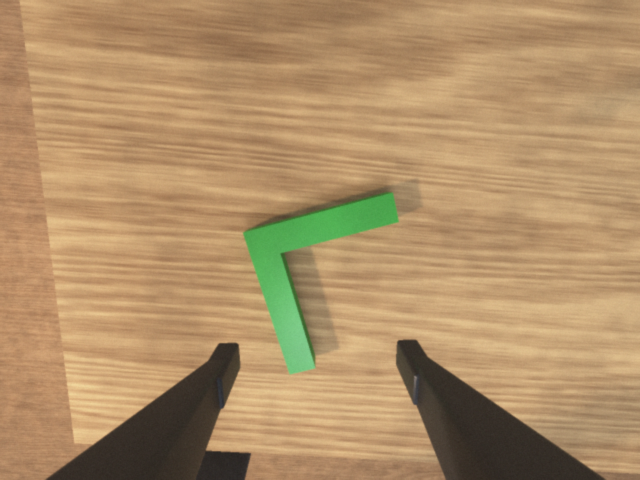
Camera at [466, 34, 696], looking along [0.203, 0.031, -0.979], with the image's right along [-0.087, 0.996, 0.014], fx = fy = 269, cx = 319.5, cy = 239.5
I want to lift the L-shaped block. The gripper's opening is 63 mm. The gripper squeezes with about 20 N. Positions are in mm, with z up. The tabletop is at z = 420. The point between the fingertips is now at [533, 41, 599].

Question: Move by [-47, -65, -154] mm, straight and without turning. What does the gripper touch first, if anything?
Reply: Nothing

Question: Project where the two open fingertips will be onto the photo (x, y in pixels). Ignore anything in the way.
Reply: [217, 200] and [285, 199]

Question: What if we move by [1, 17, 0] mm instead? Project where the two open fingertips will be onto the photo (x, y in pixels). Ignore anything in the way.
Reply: [281, 360] and [436, 357]

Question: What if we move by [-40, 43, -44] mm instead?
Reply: [345, 244] and [461, 243]
